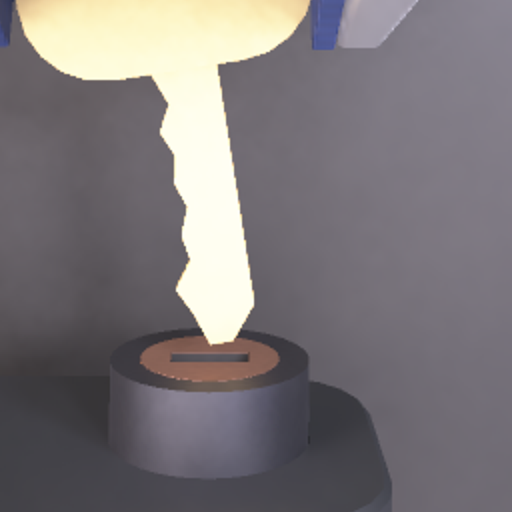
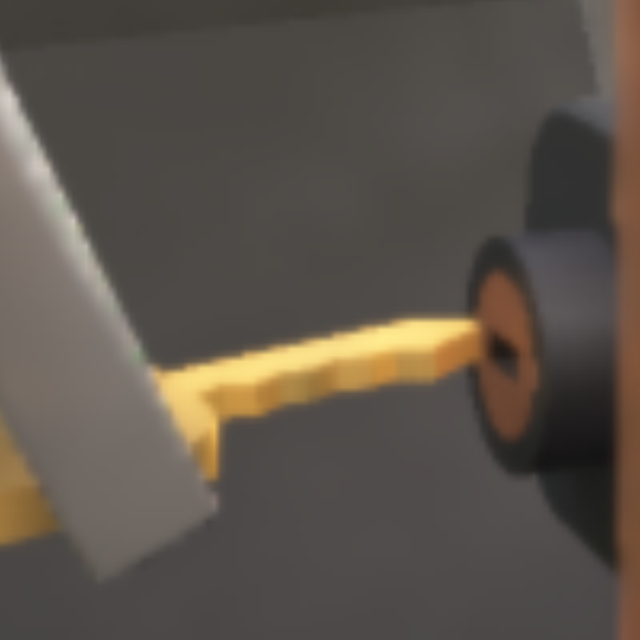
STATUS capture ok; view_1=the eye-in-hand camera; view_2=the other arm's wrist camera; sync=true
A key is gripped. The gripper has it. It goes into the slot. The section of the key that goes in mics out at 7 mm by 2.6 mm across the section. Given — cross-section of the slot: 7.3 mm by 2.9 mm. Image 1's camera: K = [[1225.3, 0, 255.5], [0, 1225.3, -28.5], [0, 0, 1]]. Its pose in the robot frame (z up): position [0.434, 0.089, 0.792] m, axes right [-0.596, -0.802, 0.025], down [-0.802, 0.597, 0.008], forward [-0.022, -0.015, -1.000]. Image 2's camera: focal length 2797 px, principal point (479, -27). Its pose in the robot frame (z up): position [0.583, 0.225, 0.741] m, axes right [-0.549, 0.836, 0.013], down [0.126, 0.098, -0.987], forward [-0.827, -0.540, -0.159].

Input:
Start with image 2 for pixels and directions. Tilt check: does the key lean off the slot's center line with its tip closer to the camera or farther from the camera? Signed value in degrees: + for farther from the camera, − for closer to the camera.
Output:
8.1

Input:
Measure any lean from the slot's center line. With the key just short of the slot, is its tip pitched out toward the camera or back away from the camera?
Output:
Back away from the camera

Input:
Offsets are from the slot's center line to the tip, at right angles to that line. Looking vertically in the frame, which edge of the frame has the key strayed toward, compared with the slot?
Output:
The top edge

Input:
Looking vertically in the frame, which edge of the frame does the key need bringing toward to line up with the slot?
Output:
The bottom edge

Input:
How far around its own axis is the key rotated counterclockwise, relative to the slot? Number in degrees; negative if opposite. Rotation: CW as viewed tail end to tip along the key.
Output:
0.0

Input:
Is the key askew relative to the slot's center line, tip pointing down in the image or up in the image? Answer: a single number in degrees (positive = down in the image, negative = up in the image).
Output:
-6.6

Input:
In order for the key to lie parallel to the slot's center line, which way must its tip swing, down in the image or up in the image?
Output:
Down
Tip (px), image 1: (221, 339)
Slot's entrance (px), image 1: (209, 357)
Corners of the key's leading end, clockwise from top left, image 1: (210, 337), (232, 334), (232, 340), (210, 344)
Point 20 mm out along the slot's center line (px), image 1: (212, 144)
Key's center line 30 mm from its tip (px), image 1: (172, 19)
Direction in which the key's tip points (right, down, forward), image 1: [0.16, 0.99, -0.05]
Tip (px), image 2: (474, 338)
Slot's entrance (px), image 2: (504, 355)
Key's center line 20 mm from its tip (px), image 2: (240, 390)
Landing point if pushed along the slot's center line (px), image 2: (499, 336)
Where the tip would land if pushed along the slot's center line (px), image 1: (221, 362)
